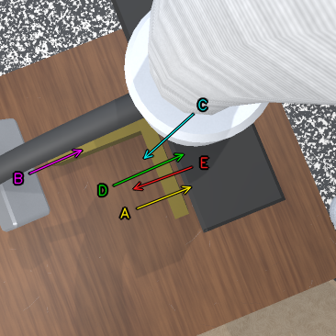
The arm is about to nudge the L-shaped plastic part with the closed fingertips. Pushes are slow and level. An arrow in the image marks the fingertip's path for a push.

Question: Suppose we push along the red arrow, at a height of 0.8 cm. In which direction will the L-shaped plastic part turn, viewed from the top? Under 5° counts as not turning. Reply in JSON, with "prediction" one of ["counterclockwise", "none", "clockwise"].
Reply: {"prediction": "clockwise"}
